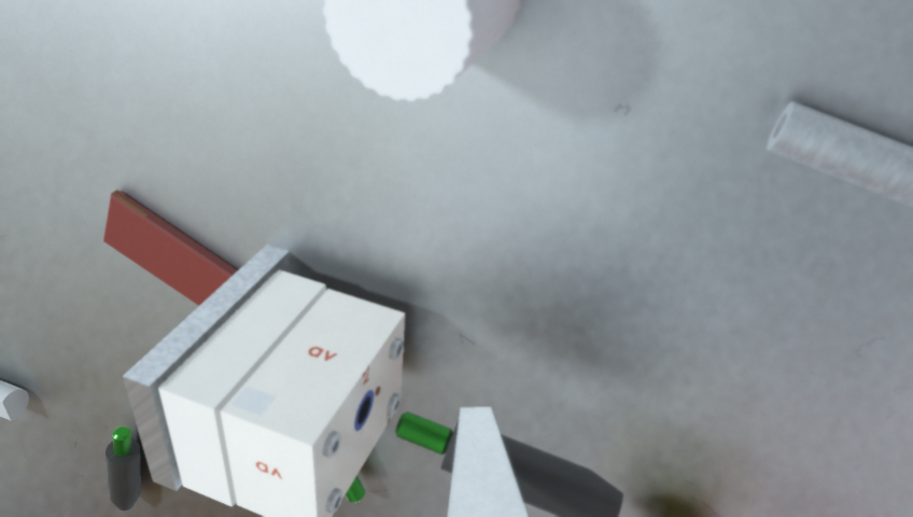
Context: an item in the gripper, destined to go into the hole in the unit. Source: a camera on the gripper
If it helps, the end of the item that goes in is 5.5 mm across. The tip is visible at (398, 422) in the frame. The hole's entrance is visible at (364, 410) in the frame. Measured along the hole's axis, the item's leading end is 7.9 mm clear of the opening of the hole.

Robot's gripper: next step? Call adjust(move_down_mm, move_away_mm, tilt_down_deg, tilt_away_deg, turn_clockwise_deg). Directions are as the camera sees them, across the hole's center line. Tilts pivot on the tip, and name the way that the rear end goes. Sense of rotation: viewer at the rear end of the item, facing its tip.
adjust(0.0, 0.7, -2, -8, 0)
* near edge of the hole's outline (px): (359, 408)
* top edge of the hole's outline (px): (369, 395)
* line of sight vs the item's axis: 83°
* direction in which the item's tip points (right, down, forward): [-0.93, -0.34, 0.12]
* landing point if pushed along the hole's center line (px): (363, 409)
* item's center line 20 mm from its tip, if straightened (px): (493, 457)
